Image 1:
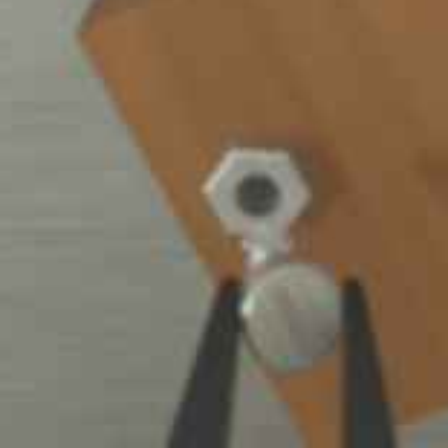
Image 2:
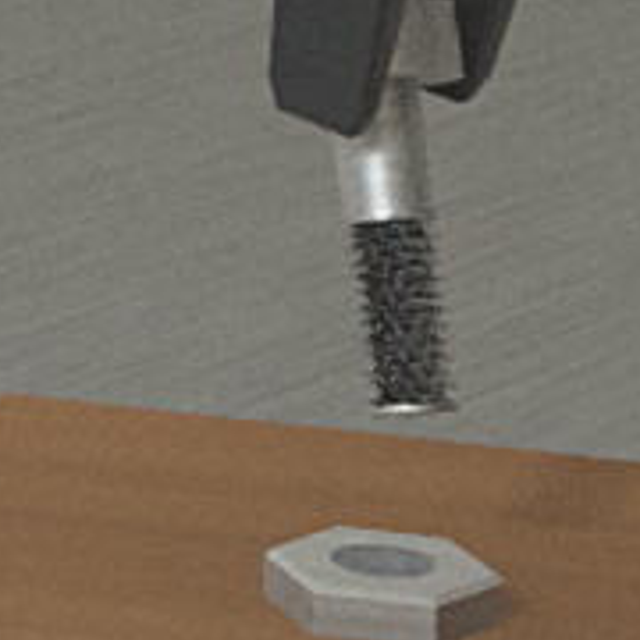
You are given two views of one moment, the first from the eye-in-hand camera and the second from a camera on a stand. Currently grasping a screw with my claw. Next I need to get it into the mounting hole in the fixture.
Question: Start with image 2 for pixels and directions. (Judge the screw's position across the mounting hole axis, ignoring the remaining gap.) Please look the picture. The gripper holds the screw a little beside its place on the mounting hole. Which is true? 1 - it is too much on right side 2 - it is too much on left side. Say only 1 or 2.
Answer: 1
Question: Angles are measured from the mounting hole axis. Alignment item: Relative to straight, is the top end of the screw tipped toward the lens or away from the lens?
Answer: The top end is tipped 17.9° away from the lens.
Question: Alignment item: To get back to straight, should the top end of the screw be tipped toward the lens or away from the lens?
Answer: The top end should be tipped 17.9° toward the lens.
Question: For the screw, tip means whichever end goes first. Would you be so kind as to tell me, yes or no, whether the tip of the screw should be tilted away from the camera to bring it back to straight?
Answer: Yes
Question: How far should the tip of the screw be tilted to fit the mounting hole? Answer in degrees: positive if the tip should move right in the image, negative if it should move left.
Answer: -9.4°
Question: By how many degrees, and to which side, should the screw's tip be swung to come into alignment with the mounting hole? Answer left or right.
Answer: 9.4 degrees, left
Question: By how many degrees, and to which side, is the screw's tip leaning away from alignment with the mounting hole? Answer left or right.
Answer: 9.4 degrees, right
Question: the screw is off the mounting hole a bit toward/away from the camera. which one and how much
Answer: away, 1 mm
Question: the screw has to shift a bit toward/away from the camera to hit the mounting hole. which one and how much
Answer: toward, 1 mm
